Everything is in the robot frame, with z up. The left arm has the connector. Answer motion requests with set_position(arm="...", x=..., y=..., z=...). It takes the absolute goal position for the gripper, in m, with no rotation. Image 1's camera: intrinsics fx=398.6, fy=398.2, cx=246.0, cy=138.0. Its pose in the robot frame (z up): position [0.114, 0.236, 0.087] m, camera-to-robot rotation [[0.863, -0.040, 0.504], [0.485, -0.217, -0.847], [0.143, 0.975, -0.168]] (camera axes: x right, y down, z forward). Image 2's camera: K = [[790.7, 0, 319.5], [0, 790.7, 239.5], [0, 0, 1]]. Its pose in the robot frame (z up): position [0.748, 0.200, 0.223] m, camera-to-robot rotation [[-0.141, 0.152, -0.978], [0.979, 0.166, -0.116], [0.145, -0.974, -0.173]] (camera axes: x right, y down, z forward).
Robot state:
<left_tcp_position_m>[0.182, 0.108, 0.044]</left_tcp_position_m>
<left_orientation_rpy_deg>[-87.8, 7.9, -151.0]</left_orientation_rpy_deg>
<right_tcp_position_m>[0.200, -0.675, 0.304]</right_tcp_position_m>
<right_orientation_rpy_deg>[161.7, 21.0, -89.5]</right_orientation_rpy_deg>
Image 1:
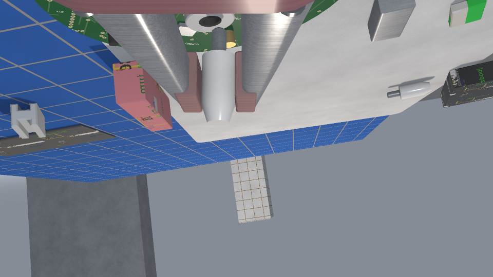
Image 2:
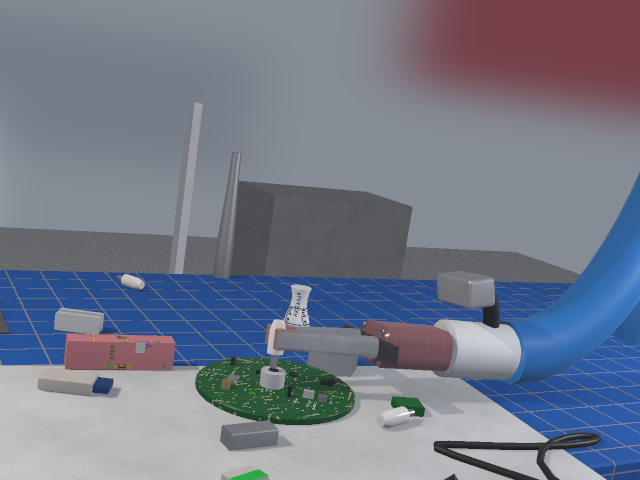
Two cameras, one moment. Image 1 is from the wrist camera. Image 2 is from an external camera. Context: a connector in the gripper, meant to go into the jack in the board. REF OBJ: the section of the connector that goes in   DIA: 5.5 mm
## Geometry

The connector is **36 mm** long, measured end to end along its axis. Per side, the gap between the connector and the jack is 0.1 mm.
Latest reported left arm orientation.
[-87.8, 7.9, -151.0]

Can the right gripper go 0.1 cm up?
set_position(arm="right", x=0.200, y=-0.675, z=0.305)

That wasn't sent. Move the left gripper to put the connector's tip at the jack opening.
set_position(arm="left", x=0.179, y=0.108, z=0.041)
